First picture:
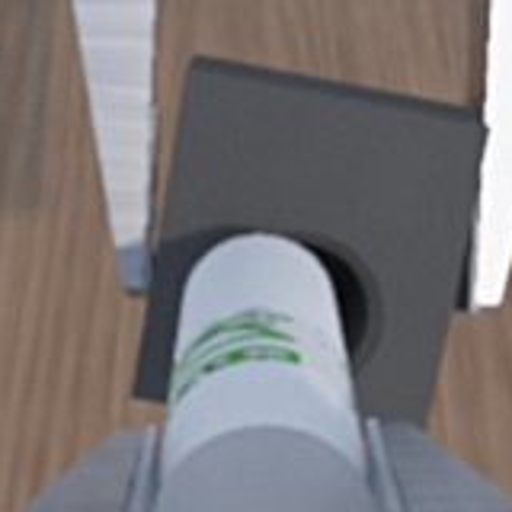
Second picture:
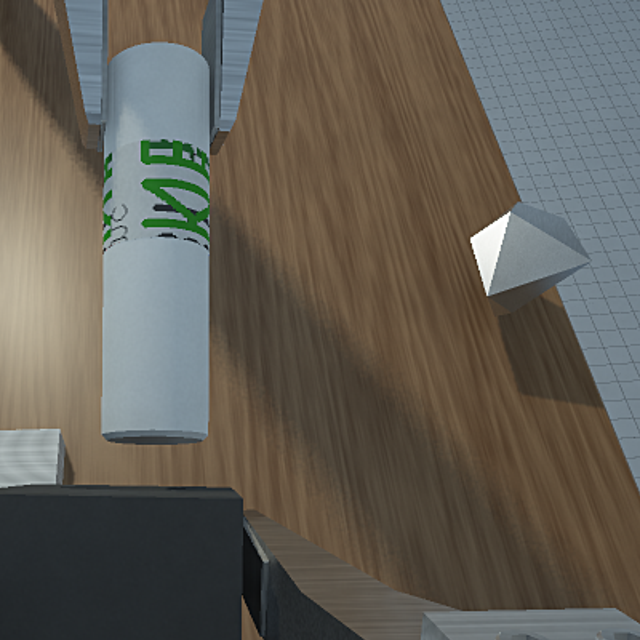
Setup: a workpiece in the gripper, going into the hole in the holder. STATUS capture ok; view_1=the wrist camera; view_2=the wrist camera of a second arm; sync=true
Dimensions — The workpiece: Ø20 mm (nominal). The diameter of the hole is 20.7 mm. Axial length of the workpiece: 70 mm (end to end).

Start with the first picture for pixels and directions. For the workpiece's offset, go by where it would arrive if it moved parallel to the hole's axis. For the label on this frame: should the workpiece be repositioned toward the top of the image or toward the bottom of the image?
Bottom
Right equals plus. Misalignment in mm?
-5.5 mm
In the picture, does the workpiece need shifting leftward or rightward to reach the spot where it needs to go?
It needs shifting rightward.
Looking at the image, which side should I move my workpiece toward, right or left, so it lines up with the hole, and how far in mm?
Right, 5.5 mm
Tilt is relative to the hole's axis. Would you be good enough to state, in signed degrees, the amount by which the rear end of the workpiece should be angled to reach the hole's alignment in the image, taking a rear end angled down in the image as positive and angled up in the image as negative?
-3°
